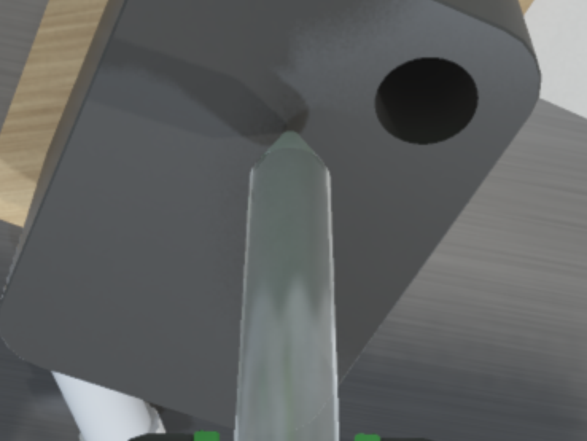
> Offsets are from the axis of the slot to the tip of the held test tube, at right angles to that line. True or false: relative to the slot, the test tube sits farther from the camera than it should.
True
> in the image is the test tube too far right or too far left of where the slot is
too far left
